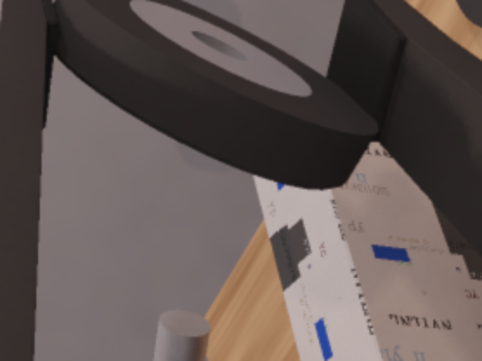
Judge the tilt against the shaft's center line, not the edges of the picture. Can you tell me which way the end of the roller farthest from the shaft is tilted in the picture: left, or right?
Right
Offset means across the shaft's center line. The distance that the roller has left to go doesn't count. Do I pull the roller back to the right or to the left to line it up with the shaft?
right
